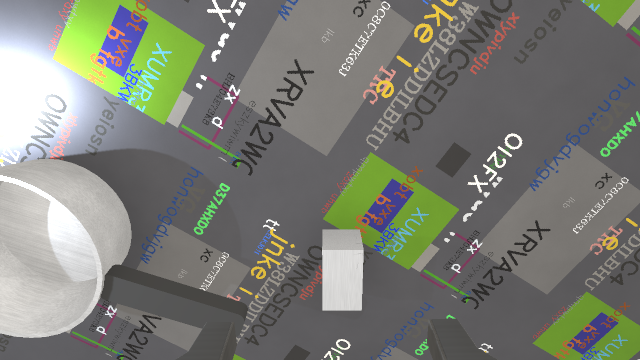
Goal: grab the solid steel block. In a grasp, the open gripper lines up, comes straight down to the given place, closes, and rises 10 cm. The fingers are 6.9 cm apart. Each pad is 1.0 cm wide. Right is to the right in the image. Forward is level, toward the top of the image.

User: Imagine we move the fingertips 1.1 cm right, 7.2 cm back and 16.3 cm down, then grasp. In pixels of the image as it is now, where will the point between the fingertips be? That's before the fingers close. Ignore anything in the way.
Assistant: (341, 262)

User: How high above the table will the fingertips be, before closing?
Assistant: 1.0 cm

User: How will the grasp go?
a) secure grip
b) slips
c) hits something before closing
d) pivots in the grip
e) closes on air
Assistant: a
